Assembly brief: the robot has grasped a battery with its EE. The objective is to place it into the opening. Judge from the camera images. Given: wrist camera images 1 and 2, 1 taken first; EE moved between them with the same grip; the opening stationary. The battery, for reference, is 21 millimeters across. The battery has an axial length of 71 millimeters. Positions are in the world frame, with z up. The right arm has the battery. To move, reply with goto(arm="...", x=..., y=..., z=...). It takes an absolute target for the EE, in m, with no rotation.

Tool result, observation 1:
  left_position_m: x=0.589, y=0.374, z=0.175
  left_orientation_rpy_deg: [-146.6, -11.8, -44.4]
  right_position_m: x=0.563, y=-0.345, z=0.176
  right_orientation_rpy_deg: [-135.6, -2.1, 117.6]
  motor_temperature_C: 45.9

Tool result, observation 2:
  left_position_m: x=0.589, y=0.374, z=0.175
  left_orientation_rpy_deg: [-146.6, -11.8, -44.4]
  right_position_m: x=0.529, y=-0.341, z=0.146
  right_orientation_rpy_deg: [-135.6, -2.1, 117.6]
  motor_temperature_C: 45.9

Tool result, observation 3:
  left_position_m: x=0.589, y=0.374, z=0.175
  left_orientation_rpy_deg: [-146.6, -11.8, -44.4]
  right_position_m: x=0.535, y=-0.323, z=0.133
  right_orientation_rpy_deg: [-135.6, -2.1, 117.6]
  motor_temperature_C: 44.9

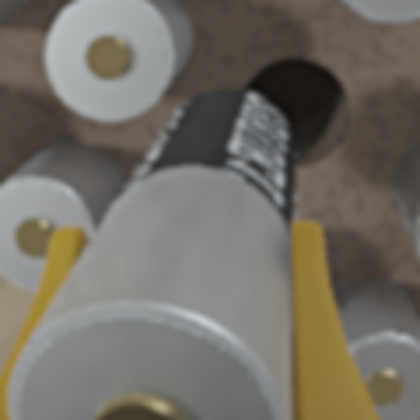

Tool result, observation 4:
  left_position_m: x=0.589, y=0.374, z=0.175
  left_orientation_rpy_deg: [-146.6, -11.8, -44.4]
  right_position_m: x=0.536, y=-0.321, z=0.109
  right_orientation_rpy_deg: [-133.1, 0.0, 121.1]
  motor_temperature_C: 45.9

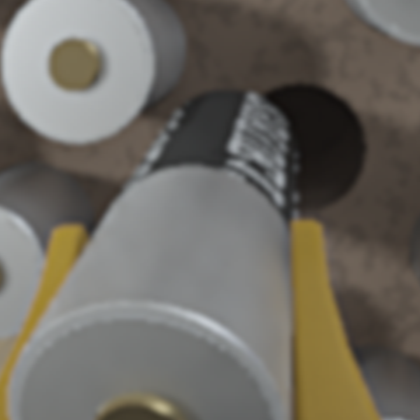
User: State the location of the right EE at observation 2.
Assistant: x=0.529, y=-0.341, z=0.146
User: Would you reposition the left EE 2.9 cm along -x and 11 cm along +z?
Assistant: goto(arm="left", x=0.560, y=0.374, z=0.285)
